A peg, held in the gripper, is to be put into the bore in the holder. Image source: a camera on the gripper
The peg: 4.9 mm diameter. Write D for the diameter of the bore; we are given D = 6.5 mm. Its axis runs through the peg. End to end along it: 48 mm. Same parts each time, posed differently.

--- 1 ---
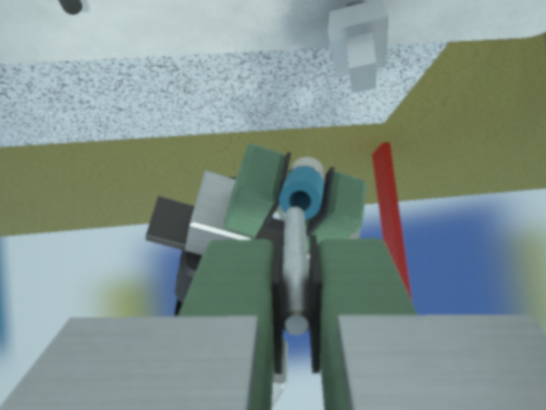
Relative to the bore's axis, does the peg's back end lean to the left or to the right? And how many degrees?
right, 6 deg

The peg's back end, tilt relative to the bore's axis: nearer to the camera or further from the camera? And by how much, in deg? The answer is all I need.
nearer, 4 deg

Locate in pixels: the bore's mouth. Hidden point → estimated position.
[300, 201]

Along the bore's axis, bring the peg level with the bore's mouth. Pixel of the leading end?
[299, 197]

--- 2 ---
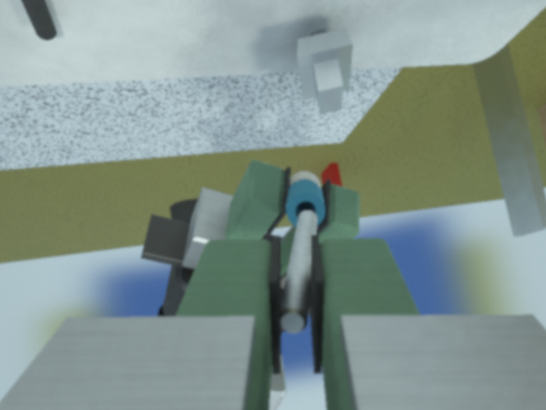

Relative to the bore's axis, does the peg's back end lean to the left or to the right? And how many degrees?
left, 5 deg

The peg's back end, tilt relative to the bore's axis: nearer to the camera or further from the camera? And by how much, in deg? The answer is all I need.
nearer, 2 deg

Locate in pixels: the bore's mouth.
[305, 211]

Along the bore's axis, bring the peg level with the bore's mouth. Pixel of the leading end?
[305, 194]

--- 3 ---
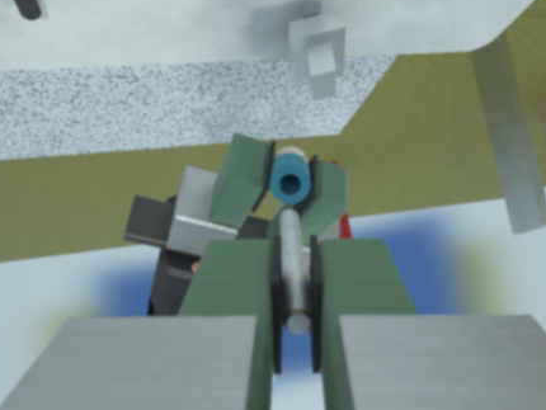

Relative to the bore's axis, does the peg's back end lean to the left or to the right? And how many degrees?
right, 2 deg

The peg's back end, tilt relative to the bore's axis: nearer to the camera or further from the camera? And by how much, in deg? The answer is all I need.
nearer, 1 deg

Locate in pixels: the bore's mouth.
[290, 184]

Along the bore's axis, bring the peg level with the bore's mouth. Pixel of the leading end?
[289, 194]

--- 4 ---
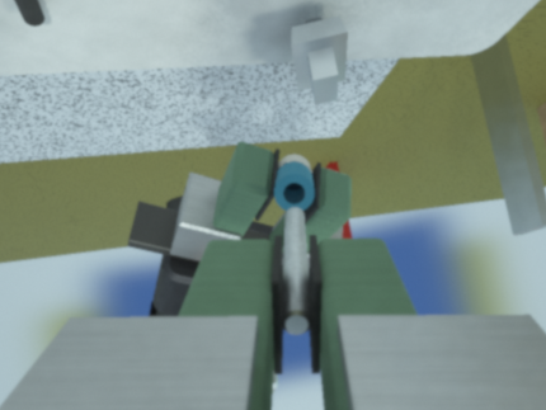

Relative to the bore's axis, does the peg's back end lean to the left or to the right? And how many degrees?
0 deg

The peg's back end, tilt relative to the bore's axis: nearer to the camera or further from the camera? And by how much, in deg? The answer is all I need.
0 deg

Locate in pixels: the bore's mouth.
[294, 193]

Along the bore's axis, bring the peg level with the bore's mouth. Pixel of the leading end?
[294, 193]

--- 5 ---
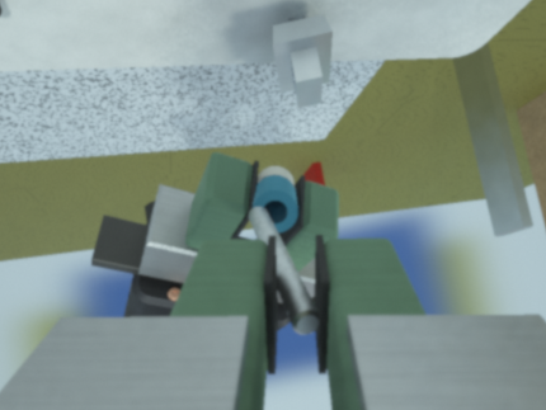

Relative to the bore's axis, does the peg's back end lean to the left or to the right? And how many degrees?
right, 12 deg

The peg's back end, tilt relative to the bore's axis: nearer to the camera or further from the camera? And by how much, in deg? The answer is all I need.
0 deg

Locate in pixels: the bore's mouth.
[275, 212]

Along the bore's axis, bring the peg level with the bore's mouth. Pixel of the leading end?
[258, 211]

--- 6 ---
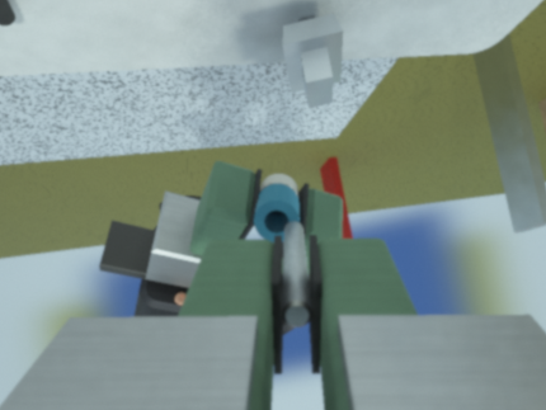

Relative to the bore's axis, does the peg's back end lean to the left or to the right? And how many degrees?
0 deg

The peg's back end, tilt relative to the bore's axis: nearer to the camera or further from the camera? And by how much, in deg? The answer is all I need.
nearer, 8 deg

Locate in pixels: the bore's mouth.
[276, 221]

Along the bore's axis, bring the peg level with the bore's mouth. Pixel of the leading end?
[293, 229]

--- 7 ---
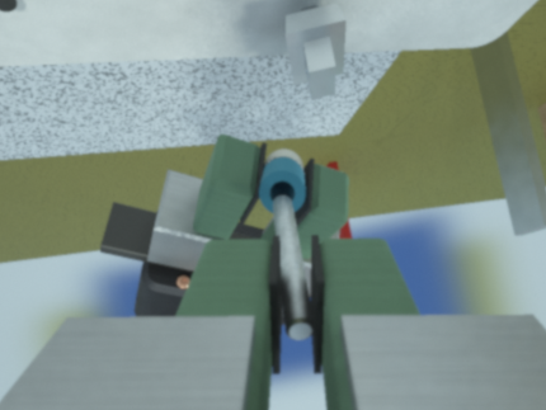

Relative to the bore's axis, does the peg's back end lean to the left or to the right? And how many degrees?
right, 5 deg

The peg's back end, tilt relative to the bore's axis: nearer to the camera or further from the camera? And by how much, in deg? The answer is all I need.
further, 6 deg

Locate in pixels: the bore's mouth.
[282, 193]

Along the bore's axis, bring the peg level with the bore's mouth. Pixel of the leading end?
[282, 201]

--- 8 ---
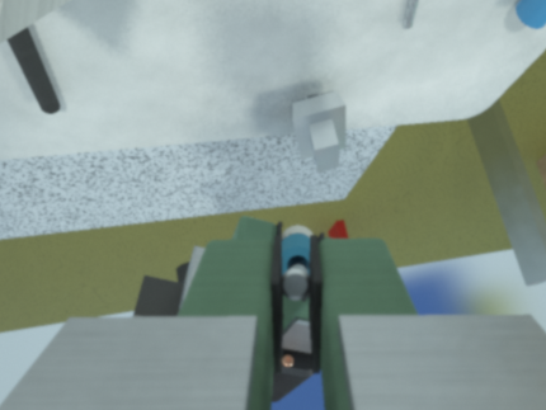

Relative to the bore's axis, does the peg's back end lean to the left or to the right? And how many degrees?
left, 1 deg

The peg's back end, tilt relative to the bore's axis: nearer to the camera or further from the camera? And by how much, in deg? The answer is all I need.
nearer, 19 deg

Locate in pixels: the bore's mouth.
[298, 265]

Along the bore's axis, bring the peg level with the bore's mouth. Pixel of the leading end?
[298, 261]
